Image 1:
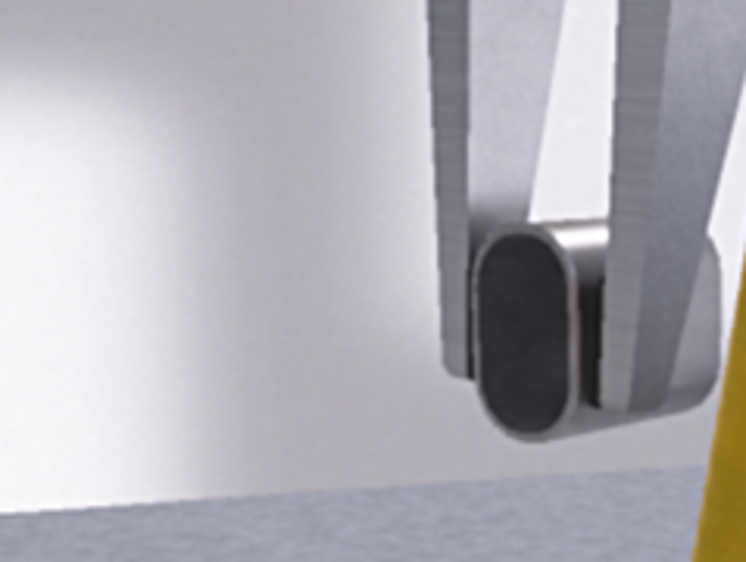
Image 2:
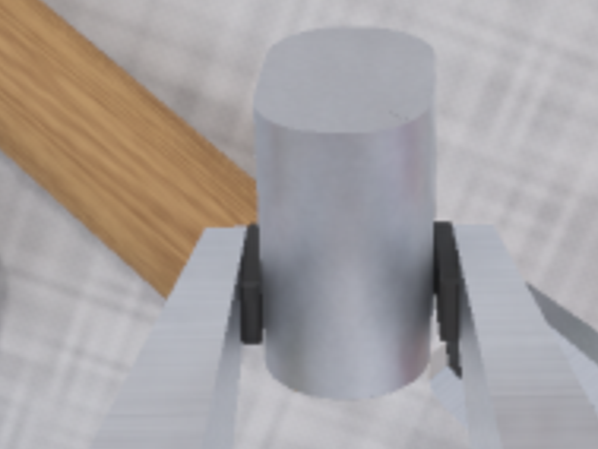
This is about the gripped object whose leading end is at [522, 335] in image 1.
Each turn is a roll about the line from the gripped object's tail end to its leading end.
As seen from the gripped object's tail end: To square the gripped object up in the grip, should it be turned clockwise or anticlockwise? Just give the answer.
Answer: Anticlockwise

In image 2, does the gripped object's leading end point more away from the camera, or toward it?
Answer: Away

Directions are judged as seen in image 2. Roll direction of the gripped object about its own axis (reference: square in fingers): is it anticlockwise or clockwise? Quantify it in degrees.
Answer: Clockwise, 5°
